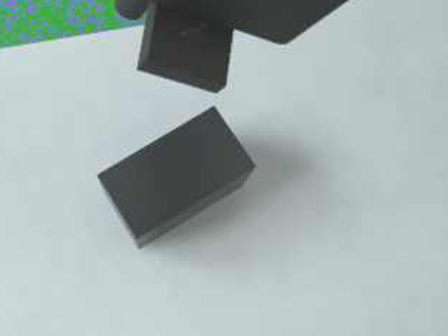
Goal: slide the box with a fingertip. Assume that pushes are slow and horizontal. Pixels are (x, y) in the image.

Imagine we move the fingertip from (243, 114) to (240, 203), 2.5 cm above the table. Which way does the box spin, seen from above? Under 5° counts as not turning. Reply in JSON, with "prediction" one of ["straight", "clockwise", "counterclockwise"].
{"prediction": "clockwise"}

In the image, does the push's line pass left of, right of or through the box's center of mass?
Right of it

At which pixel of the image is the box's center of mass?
(174, 181)
